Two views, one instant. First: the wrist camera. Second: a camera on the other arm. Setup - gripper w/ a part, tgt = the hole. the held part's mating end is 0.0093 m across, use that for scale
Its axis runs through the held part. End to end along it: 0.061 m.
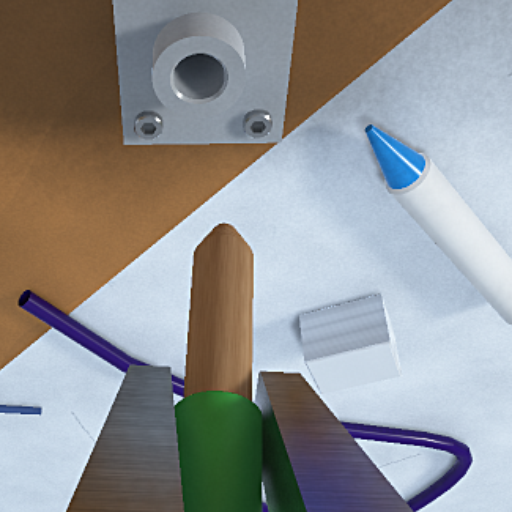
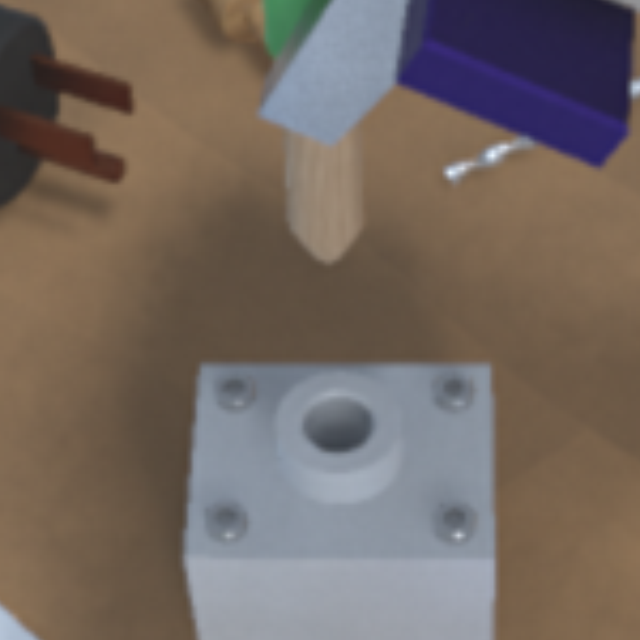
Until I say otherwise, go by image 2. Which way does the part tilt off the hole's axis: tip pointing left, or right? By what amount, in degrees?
0.7° left

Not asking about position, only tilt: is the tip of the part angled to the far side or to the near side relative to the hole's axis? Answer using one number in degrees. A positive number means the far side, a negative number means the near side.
-3.7

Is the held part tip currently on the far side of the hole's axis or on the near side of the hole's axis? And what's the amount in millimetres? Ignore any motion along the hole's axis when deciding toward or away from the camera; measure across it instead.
3.3 mm to the near side
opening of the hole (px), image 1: (199, 79)
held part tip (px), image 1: (224, 231)
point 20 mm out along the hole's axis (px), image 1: (201, 149)
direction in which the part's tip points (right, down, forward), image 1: [0.07, -0.82, 0.57]
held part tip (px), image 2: (328, 251)
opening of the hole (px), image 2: (338, 421)
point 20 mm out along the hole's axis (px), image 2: (332, 332)
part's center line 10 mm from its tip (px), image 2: (325, 194)
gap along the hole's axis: 40.6 mm
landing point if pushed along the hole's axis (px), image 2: (341, 441)
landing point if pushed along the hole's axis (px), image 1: (216, 76)

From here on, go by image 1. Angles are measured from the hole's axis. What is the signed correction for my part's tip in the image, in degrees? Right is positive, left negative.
-3.7°

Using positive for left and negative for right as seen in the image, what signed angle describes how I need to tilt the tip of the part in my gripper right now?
3.7°
